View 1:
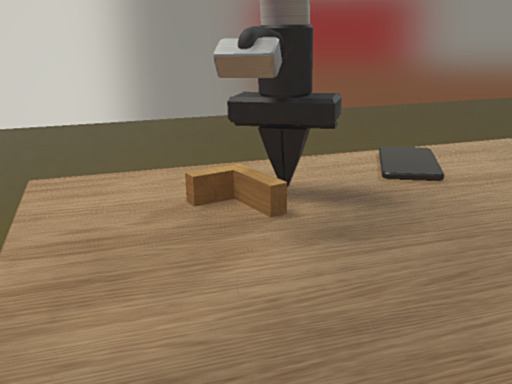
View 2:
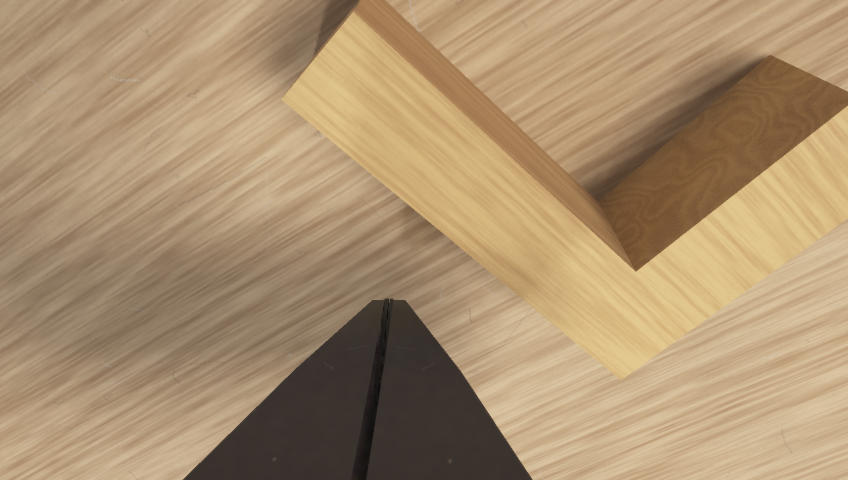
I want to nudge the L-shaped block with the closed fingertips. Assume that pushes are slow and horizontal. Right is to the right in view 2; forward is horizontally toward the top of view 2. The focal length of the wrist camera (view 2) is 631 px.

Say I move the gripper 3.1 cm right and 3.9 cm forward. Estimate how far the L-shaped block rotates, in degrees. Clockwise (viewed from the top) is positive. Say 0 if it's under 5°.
15

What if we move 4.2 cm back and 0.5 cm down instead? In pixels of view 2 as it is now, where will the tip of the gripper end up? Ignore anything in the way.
(394, 424)
